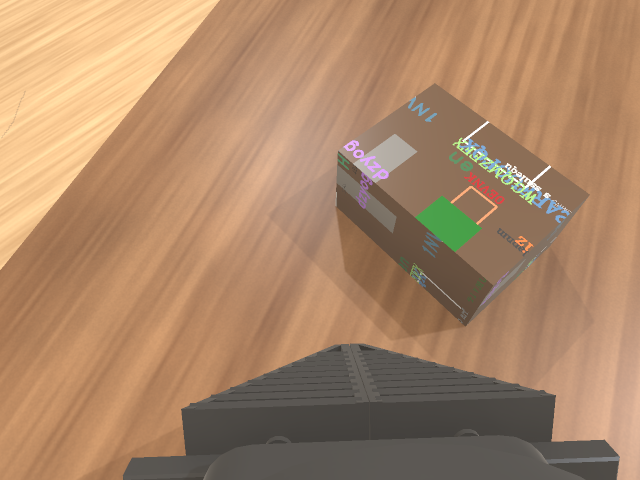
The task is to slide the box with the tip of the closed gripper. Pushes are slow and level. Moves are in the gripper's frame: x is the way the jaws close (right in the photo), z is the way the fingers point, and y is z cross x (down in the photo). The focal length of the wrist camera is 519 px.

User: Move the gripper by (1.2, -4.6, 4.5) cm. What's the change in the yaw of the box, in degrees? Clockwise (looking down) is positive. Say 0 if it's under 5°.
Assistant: 16

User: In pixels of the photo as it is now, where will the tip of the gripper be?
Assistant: (373, 185)

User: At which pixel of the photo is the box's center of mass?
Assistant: (449, 200)
